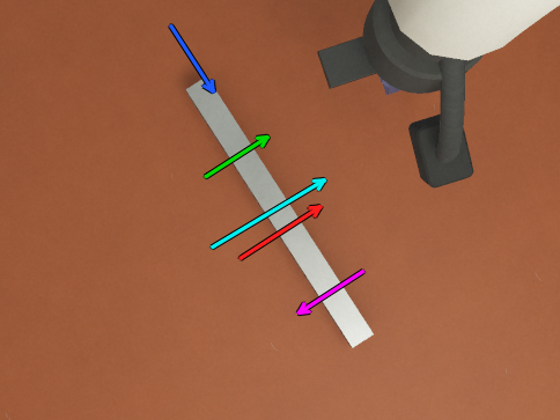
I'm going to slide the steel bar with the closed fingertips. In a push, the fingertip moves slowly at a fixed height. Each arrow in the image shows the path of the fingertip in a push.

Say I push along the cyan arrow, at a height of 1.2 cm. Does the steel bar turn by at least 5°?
Yes
